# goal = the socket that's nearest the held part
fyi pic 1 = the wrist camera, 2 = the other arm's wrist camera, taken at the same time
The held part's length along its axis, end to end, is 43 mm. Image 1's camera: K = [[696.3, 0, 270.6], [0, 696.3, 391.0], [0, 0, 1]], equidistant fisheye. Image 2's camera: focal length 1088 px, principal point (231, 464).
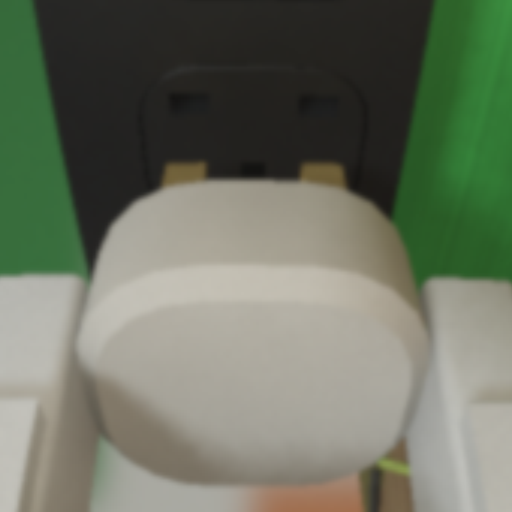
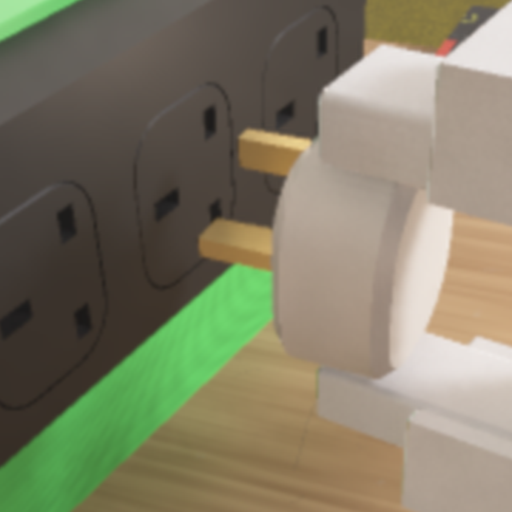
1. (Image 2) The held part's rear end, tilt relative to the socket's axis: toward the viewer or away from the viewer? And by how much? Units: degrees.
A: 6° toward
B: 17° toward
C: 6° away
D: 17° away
C
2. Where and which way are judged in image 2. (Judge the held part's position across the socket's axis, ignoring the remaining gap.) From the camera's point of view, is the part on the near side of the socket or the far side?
The near side.
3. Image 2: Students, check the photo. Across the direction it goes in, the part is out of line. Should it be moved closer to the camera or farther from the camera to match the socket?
Farther
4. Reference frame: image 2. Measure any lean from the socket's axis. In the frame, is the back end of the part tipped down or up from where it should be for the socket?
up
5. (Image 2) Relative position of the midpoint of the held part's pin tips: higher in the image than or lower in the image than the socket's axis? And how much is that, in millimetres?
3.6 mm lower
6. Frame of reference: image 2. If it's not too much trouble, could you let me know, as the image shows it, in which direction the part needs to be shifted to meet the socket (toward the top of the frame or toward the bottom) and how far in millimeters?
Toward the top of the frame, 3.6 mm
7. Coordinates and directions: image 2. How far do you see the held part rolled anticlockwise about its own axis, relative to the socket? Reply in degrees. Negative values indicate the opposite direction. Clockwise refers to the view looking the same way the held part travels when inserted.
0
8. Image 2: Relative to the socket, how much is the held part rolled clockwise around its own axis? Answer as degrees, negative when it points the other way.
0
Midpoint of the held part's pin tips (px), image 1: (253, 219)
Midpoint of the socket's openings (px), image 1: (252, 148)
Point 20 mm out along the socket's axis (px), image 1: (251, 221)
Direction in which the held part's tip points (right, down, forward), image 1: [-0.02, -0.75, 0.67]
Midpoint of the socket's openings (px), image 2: (187, 188)
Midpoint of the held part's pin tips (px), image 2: (223, 218)
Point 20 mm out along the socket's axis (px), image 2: (268, 212)
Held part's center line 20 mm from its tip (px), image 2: (314, 237)
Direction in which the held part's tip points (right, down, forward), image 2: [-0.90, -0.27, 0.34]
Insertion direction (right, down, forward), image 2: [-0.83, -0.35, 0.43]
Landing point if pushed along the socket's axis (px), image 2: (171, 202)
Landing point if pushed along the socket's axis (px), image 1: (254, 174)
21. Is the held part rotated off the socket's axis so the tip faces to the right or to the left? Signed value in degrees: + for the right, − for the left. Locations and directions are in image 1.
0
